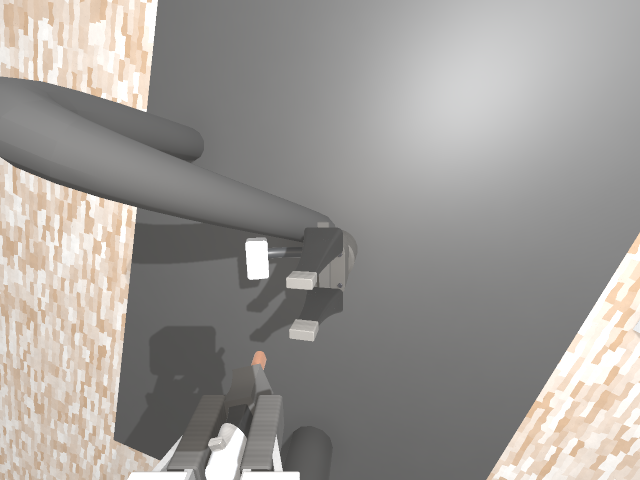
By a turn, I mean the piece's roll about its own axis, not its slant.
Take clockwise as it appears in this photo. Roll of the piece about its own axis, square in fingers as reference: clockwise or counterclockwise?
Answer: Counterclockwise
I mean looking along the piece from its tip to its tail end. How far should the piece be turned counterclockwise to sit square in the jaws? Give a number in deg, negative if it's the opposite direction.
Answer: 15
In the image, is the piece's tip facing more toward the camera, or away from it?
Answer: Away
